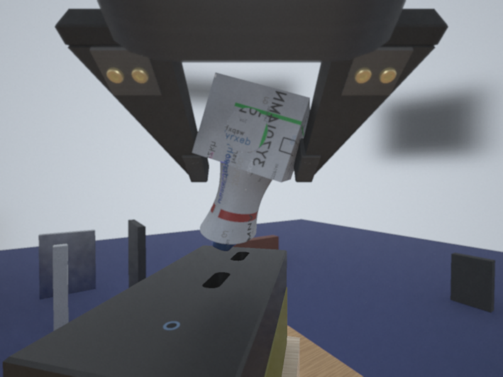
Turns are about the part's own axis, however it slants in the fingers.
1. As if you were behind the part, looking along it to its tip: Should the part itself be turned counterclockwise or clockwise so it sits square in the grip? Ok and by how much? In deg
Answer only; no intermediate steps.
Counterclockwise, 13.3 degrees
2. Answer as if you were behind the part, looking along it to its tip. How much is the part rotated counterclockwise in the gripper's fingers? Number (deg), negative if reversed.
-13.3
